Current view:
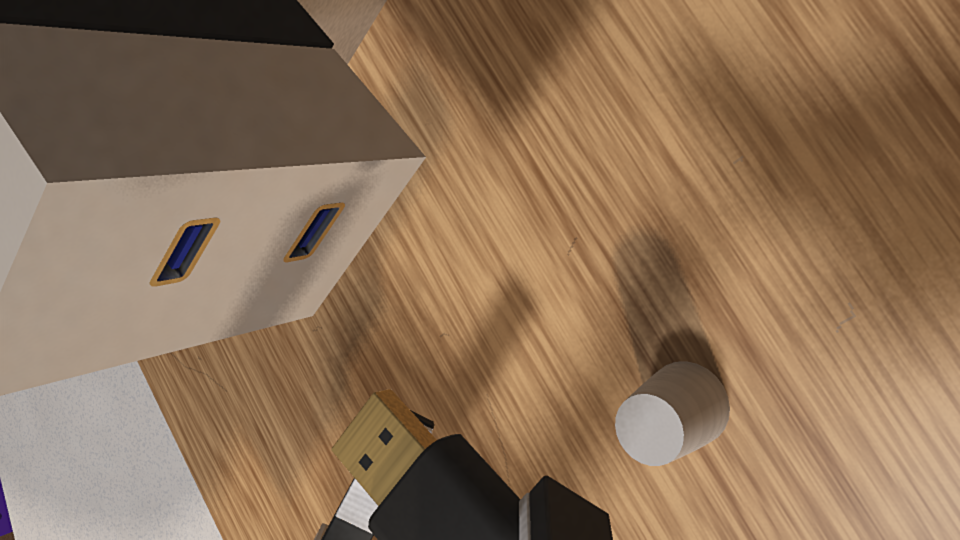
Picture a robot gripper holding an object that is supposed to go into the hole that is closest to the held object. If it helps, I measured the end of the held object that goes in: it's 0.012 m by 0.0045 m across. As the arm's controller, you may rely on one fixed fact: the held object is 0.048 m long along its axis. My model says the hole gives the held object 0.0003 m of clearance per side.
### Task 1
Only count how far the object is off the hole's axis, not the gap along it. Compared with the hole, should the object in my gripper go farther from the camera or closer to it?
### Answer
It should go closer to the camera.
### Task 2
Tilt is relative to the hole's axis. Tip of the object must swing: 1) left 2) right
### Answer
2
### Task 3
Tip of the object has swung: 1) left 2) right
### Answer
1
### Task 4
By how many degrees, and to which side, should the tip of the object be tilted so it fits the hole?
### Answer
4° to the right
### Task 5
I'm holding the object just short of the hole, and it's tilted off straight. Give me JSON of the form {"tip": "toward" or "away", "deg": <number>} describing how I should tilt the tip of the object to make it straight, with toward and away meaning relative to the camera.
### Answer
{"tip": "toward", "deg": 5}
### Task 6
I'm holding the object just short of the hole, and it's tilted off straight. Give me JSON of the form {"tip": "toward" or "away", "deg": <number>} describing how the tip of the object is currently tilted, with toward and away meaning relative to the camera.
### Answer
{"tip": "away", "deg": 5}
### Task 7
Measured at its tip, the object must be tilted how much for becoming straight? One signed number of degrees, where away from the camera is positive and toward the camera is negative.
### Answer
-5°
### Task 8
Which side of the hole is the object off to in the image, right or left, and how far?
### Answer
Right, 6.7 mm
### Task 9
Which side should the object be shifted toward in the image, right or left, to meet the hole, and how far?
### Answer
Left, 6.7 mm
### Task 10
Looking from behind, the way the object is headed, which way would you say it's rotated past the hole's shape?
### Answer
Clockwise.
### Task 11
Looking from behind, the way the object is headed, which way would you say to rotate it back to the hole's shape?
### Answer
Counterclockwise.
